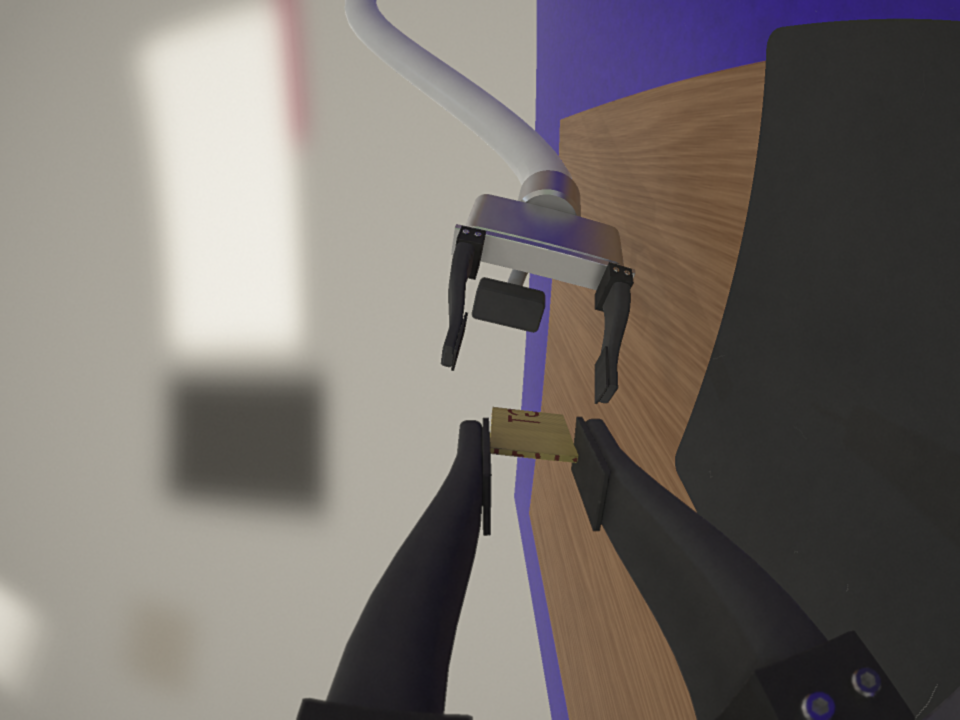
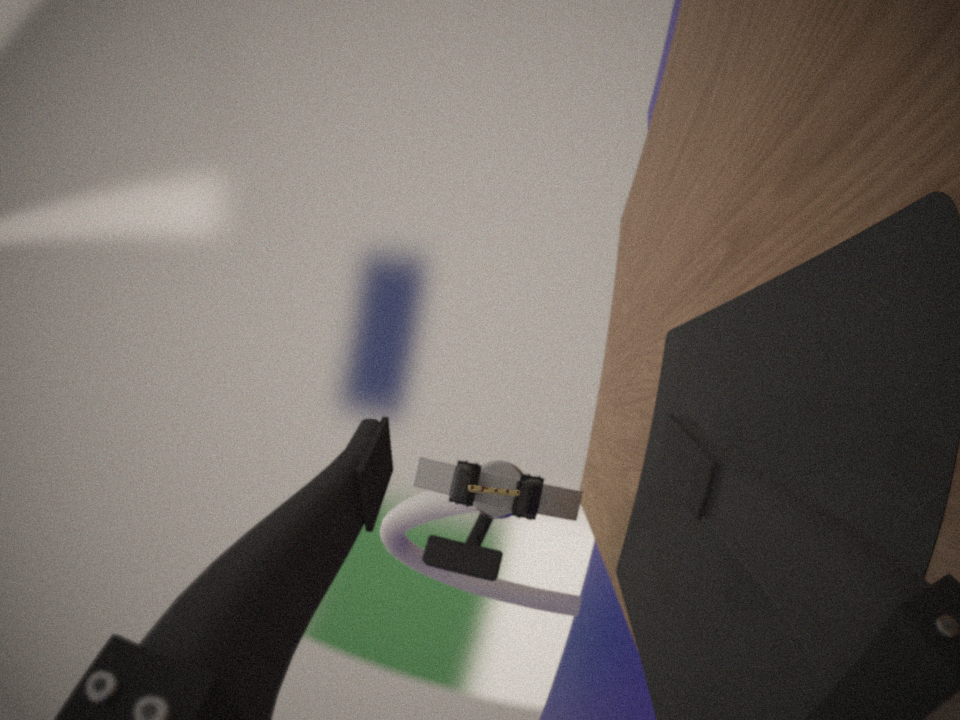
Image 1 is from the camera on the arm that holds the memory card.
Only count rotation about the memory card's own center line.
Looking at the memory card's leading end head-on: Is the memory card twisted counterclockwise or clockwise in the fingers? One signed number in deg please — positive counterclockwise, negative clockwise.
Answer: +6
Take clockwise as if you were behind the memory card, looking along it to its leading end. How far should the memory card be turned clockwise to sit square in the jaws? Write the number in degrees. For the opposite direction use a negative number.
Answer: -6
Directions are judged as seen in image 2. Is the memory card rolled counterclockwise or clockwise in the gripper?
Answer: counterclockwise
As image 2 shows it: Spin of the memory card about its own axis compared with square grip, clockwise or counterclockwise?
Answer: counterclockwise
